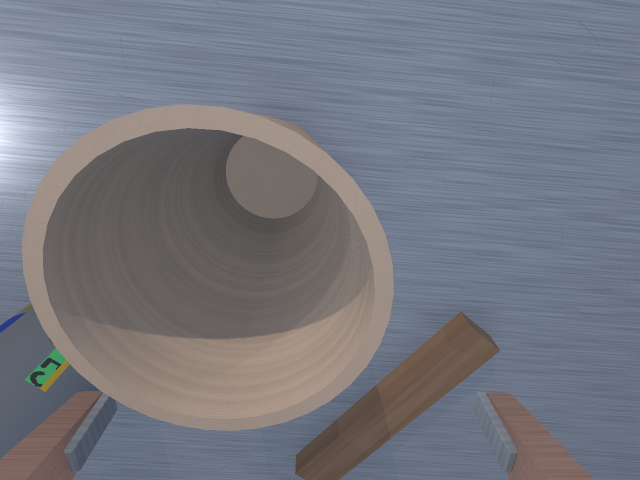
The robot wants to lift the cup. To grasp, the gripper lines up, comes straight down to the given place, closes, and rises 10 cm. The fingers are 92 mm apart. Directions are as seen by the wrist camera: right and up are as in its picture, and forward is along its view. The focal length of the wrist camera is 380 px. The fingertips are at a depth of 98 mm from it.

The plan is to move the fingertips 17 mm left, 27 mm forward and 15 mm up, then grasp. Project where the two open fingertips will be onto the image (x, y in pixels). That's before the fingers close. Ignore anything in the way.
[109, 318] and [390, 320]

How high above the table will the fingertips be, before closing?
63 mm

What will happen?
A finger catches its edge, and pushes it aside.

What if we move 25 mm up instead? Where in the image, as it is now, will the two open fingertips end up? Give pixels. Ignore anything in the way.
[116, 300] and [474, 303]

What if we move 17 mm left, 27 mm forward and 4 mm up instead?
[109, 352] and [390, 354]

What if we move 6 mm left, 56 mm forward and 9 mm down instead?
[175, 363] and [404, 365]

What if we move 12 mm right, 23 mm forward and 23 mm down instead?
[192, 440] and [482, 441]

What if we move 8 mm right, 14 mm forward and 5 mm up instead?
[168, 362] and [479, 363]

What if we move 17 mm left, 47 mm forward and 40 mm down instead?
[137, 454] and [380, 454]
